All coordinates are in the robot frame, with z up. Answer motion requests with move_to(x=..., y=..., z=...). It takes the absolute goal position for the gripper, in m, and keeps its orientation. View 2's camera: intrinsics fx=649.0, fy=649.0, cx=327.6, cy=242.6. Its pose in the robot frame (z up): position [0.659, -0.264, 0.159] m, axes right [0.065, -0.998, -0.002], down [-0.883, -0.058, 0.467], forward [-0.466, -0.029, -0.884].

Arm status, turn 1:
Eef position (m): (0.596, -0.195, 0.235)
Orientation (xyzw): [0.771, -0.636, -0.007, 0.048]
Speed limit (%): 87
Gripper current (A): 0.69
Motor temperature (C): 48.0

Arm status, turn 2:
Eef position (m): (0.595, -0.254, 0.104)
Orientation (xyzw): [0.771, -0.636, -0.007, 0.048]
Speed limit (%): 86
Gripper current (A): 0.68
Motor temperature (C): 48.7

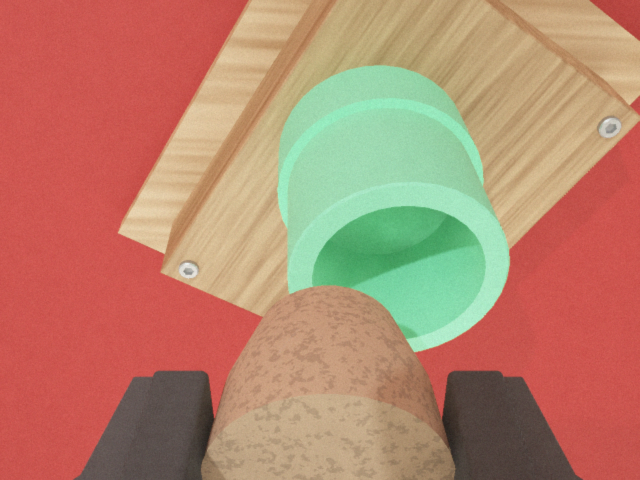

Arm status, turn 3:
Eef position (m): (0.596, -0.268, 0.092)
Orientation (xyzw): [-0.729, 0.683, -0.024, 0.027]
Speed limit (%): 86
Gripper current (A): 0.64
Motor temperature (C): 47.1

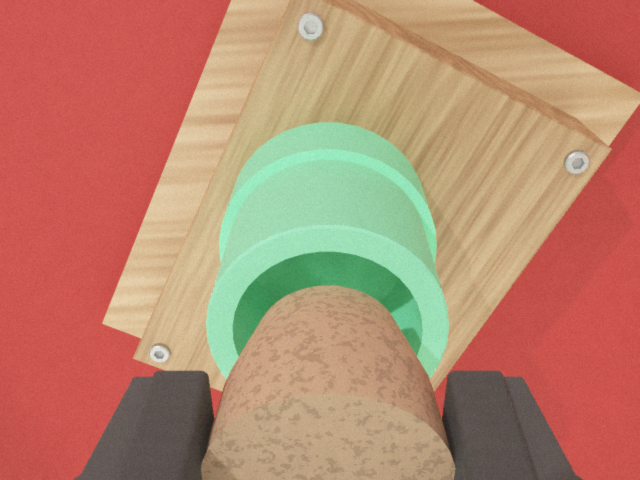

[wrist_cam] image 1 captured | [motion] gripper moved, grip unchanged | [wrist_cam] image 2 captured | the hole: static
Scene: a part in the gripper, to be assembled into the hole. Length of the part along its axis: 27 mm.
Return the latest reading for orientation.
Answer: [-0.729, 0.683, -0.024, 0.027]
